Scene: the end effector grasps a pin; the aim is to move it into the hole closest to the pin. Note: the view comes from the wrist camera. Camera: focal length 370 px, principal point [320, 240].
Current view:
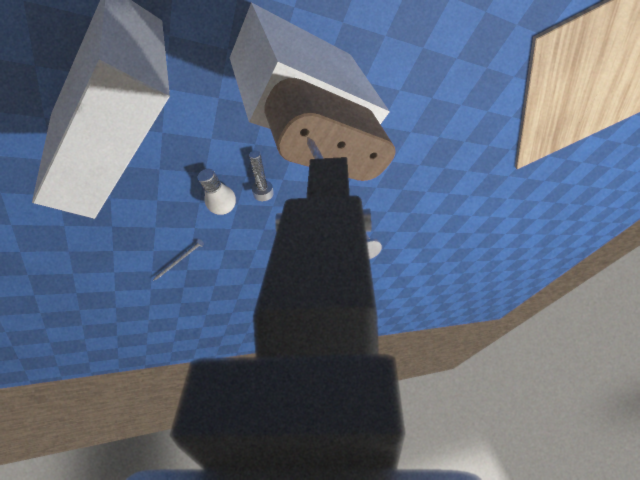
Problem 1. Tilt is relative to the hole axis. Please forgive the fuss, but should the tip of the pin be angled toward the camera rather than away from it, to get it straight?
Yes

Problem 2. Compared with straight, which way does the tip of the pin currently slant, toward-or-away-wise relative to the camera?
Away from the camera

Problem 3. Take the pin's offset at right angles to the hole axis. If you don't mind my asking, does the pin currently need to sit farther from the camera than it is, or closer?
farther

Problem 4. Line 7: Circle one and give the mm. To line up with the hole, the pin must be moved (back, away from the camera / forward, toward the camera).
Back, away from the camera, 3.3 mm
